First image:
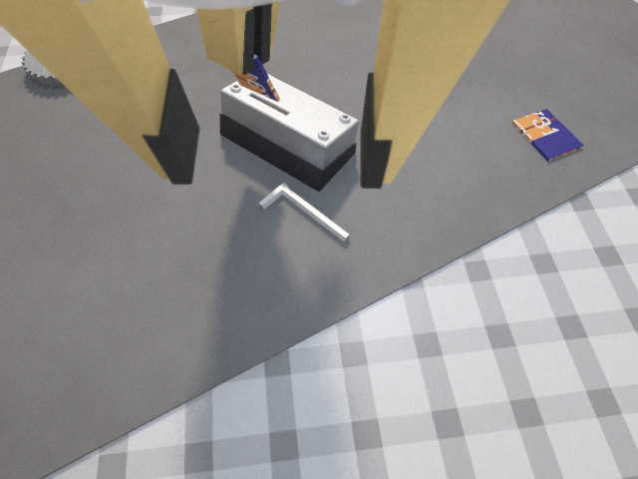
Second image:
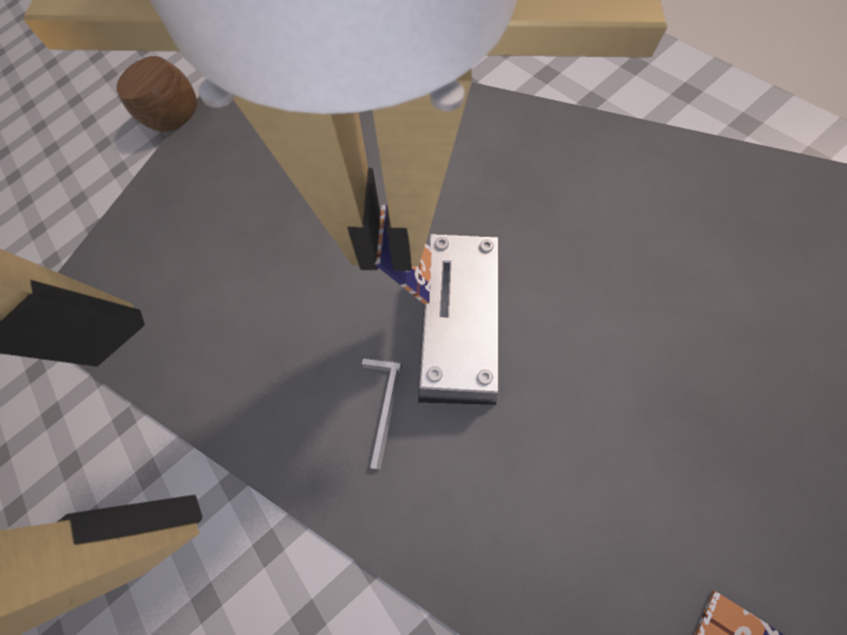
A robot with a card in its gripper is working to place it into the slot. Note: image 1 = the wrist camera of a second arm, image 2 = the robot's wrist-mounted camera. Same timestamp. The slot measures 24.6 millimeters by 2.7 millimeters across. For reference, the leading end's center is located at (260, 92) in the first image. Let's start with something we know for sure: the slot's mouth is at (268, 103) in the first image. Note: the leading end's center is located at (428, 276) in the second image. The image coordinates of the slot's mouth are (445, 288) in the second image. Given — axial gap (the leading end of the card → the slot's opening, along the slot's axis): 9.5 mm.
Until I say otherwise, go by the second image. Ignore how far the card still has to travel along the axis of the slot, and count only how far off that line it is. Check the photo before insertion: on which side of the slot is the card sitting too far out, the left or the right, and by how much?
The left, 7.0 mm
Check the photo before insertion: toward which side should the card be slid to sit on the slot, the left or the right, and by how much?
The right, 7.0 mm
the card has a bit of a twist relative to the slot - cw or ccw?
ccw
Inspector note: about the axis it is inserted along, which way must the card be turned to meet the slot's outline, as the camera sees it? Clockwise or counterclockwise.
clockwise
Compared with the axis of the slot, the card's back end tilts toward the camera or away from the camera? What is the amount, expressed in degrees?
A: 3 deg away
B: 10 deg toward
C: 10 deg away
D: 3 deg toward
A
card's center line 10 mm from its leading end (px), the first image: (252, 79)
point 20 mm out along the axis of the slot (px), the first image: (270, 67)
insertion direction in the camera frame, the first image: [-0.12, 0.65, 0.75]
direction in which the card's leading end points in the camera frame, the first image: [0.23, 0.30, 0.93]
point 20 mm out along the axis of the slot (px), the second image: (447, 265)
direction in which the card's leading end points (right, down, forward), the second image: [0.51, 0.37, 0.78]
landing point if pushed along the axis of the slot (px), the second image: (428, 286)
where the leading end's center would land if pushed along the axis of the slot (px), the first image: (259, 109)
